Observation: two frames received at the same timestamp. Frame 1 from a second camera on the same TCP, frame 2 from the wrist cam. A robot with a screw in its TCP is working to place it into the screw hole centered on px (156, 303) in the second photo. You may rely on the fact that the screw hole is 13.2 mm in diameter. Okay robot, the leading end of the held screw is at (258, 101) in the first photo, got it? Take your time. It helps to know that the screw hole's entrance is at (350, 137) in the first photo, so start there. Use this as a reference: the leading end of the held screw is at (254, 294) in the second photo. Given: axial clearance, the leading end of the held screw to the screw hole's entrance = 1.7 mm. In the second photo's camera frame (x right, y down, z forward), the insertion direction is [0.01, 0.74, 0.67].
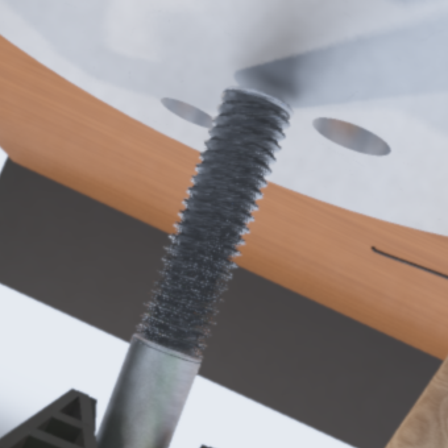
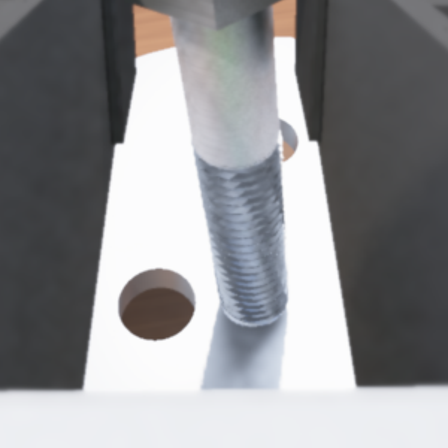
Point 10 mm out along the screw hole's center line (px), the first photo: (323, 194)
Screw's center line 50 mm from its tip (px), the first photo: (147, 400)
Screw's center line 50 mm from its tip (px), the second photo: (229, 86)
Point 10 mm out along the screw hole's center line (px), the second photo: (153, 270)
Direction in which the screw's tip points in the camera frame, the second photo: [0.09, 0.74, 0.67]
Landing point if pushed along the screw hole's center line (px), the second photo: (253, 300)
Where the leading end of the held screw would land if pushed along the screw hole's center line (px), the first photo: (263, 91)
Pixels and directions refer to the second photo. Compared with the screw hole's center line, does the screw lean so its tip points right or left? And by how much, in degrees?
Right, 5 deg
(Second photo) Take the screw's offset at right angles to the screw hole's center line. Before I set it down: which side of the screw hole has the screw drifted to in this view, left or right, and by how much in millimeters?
Right, 16.0 millimeters
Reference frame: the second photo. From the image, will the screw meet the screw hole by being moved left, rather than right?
Yes
